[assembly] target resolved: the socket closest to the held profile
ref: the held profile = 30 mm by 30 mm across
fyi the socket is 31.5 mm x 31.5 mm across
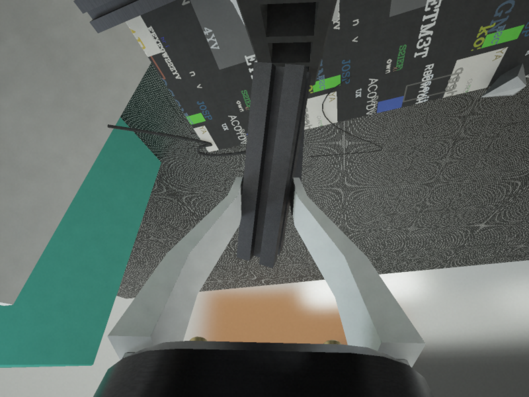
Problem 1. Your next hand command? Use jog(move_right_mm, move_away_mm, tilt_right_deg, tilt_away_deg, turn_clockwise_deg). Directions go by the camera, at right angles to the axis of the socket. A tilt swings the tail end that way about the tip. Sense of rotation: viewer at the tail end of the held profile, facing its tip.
jog(1.5, -3.3, 5, -12, 10)
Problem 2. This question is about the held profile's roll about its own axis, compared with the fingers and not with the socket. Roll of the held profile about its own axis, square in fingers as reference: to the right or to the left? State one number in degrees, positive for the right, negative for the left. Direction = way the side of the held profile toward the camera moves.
-17
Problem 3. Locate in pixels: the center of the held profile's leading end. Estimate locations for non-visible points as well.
[284, 68]
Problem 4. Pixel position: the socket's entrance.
[289, 21]
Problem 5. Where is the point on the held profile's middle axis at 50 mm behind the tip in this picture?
[274, 149]
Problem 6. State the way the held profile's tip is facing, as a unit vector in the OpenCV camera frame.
[0.12, -0.93, -0.35]
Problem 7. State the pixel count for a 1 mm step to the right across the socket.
1.7
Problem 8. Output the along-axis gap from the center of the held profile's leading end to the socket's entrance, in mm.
25.3 mm
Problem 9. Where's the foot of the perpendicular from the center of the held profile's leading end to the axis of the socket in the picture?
[287, 66]
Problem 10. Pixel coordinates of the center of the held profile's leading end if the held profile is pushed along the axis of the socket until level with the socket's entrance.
[286, 24]
